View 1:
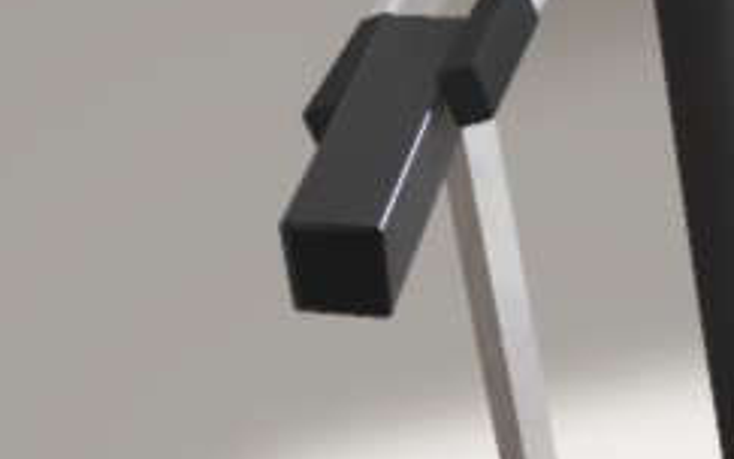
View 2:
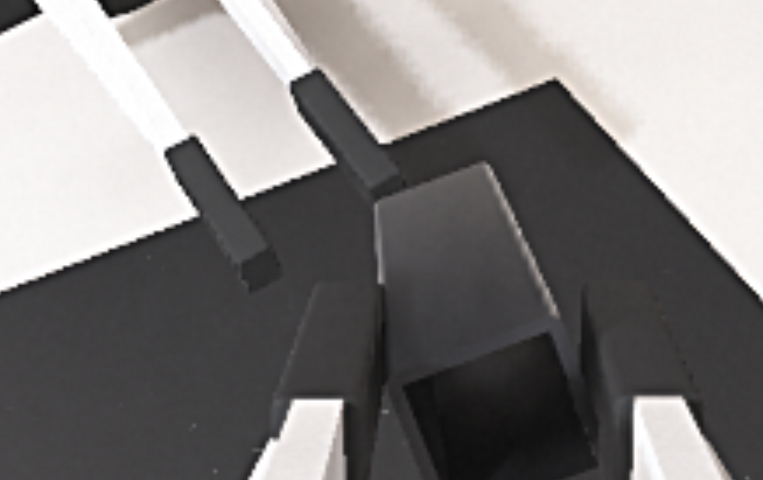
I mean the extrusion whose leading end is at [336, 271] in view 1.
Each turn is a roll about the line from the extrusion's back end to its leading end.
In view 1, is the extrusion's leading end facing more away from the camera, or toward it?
toward

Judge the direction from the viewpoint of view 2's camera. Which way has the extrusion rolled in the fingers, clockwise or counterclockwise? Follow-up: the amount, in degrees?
20 degrees counterclockwise

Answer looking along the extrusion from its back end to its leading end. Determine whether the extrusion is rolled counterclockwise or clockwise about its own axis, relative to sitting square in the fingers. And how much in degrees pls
20 degrees counterclockwise

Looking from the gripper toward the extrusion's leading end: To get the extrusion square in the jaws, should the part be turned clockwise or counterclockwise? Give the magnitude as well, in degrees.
20 degrees clockwise
